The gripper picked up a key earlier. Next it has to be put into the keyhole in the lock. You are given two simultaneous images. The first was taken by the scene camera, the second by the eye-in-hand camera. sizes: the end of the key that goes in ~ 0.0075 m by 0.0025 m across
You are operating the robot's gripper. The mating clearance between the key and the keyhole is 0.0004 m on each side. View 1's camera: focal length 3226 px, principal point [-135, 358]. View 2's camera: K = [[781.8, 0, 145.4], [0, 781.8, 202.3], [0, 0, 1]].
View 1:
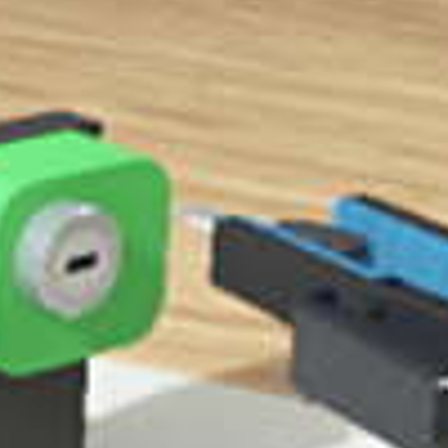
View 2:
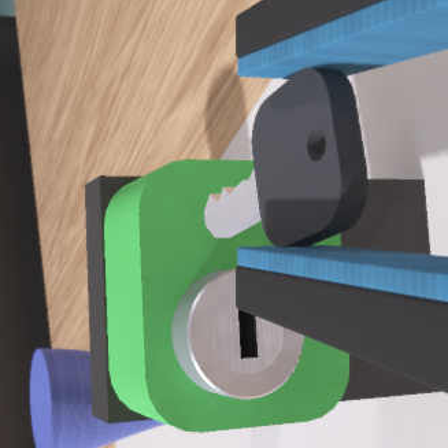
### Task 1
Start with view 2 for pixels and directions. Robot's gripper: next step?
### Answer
Tilt the key's tail end 8° down in the image, pivoting on its tip. Move the key 18.8 mm down in the image and 8.8 mm away from the camera. Then guide it straight in.
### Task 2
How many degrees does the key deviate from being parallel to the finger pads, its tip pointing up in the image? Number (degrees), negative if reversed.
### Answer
-15
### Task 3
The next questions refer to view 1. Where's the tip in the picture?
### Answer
[186, 211]
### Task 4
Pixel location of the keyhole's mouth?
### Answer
[81, 263]
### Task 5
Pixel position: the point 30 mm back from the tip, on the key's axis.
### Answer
[311, 247]
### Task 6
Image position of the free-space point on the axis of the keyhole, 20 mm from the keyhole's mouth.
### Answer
[152, 290]
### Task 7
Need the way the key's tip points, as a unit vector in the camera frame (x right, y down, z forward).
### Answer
[-0.73, -0.26, 0.64]
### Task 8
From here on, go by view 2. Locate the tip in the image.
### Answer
[212, 218]
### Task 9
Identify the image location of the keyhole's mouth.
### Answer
[247, 333]
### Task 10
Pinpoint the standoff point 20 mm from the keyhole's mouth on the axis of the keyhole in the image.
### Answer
[309, 336]
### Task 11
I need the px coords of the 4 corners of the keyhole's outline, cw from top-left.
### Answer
[237, 308], [255, 307], [258, 357], [240, 358]
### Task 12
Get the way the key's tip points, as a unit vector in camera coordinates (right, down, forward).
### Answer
[-0.31, 0.26, 0.91]
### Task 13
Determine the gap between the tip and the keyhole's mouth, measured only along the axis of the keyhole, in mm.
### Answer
9.7 mm
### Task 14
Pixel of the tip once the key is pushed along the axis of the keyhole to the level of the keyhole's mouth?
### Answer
[188, 224]
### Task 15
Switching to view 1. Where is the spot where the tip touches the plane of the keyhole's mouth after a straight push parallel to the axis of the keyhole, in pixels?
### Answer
[152, 199]
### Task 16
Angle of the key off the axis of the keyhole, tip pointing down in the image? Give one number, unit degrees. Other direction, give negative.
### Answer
3
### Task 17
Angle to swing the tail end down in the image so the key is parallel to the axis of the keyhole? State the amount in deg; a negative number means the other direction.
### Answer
3
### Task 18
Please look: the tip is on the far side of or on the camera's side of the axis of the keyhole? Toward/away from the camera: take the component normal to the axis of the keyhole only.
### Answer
Far side
